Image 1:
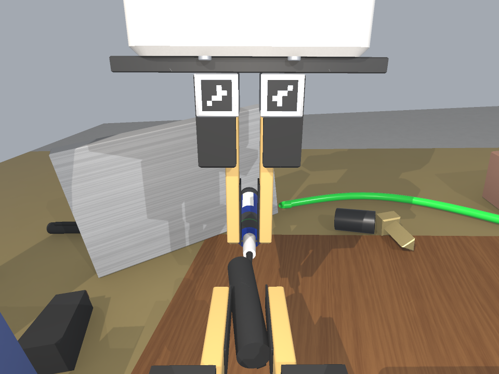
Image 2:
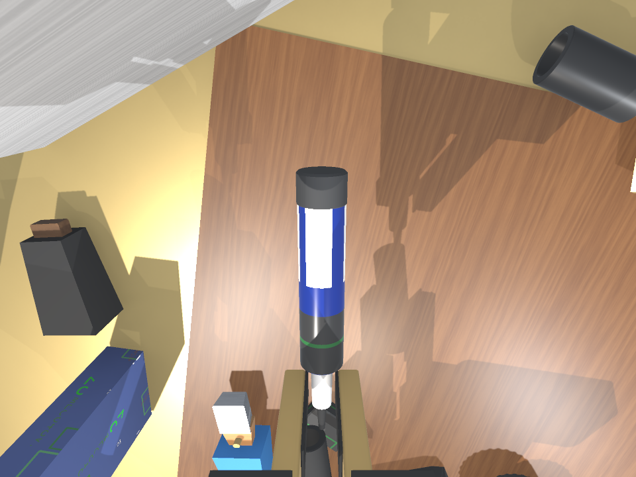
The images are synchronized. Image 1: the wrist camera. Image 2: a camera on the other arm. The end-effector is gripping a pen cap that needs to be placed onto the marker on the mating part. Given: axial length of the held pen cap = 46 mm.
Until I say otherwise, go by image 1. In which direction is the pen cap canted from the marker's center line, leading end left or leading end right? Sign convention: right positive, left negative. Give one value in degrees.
-7
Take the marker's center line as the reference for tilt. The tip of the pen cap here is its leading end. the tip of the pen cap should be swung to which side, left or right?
right
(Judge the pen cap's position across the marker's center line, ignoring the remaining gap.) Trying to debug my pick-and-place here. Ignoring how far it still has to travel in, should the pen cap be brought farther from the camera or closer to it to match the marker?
Farther
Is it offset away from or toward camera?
Toward
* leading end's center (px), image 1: (239, 266)
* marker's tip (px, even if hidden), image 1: (249, 266)
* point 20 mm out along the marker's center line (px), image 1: (249, 296)
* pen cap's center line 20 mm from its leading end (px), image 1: (244, 297)
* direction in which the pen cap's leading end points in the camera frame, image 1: [-0.13, -0.38, 0.92]
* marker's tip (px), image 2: (321, 427)
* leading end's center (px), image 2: (308, 437)
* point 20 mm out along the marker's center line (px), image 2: (321, 474)
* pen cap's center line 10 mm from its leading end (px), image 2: (312, 460)
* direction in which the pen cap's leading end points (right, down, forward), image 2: [-0.12, -0.93, -0.34]
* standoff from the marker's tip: 2.5 mm
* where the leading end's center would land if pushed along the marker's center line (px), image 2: (308, 431)
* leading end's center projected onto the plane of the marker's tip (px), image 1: (240, 263)
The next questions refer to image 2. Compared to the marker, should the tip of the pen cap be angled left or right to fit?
Right.
